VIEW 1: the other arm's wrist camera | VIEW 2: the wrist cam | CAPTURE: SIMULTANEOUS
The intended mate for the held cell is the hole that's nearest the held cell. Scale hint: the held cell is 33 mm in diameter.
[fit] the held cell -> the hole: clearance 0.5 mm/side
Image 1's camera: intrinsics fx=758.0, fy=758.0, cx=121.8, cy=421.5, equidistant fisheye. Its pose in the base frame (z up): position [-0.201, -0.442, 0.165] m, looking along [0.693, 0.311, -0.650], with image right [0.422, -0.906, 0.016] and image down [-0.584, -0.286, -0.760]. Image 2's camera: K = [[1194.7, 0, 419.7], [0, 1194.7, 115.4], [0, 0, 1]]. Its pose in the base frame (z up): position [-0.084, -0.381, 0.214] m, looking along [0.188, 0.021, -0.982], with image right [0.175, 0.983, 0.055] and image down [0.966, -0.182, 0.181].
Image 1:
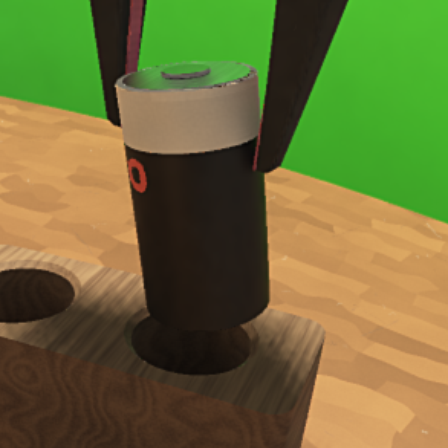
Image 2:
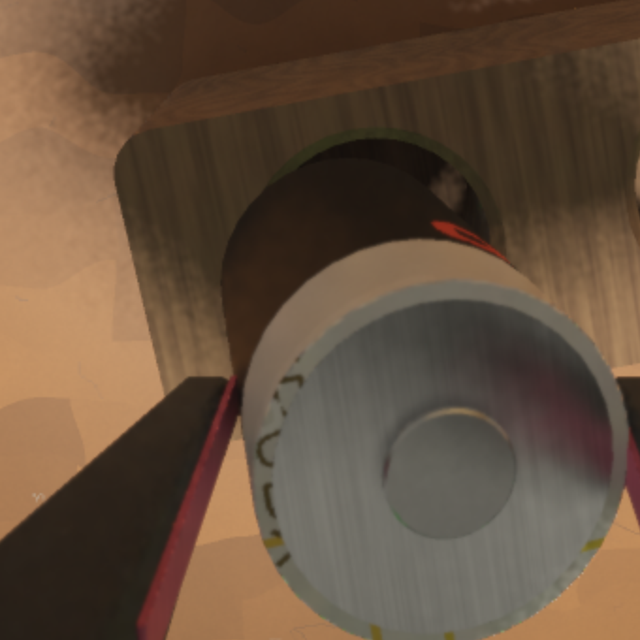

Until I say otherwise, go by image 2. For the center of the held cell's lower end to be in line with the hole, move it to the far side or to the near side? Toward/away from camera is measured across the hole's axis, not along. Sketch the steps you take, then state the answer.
Image 2: tip at (344, 278), hole at (376, 255)
Image 1: tip at (208, 300), hole at (192, 334)
Let g be the gap along the axis, d the offset away from image 2's camera, and s the offset to the right in image 2
s ≈ -4.5 mm
In image 2 it looks 2.8 mm out along the axis: 0.29 g + 0.95 d + 0.04 s = 2.8
In image 1 it looks 9.5 mm out along the axis: 0.83 g + 0.49 d + 0.26 s = 9.5
Solving: g = 13.4 mm, d = -1.0 mm
Answer: far side
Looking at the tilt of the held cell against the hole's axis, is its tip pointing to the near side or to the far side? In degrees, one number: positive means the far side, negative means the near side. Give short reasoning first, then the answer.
Tip at (344, 278)
50 mm back along its center line: (421, 420)
If it were straight, that would be at (340, 447)
The difference has a component of 21.6 px to the near side
At about 10.0 px/mm, that's 21.6 / 10.0 = 2.2 mm
Its tail end leans asin(2.2 / 50) = 3° that way, so its tip points to the far side
Answer: +3
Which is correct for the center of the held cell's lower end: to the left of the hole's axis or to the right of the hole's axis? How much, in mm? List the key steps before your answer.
Tip at (344, 278), hole at (376, 255)
Gap along the axis ≈ 13.3 mm
Pushed straight in, it lands at (345, 249)
Its miss has a component of 30.8 px left
Scale that way ≈ 6.89 px/mm
Offset = 30.8 / 6.89 = 4.5 mm
Answer: 4.5 mm left
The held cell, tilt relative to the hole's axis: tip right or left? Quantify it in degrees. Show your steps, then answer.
Tip at (344, 278)
50 mm back along its center line: (421, 420)
If it were straight, that would be at (340, 447)
The difference has a component of 81.0 px right
At about 10.7 px/mm, that's 81.0 / 10.7 = 7.6 mm
Its tail end leans asin(7.6 / 50) = 9° that way, so its tip points left
Answer: 9° left
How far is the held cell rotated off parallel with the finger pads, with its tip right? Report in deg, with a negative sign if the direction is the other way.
-12
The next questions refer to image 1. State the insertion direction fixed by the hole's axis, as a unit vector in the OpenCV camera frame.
[-0.02, 0.76, 0.65]
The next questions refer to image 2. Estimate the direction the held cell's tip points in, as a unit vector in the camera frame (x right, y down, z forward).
[-0.20, -0.13, 0.97]
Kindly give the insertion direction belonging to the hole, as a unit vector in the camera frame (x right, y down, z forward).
[-0.05, -0.18, 0.98]
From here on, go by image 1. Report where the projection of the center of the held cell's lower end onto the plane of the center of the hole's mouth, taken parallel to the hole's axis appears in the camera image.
(204, 341)
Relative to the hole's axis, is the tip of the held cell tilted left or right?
right
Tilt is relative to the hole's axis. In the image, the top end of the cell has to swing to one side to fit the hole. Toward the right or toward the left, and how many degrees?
Toward the right, 9°
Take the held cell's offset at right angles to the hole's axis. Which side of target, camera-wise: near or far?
Near.
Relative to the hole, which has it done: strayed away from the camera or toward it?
toward
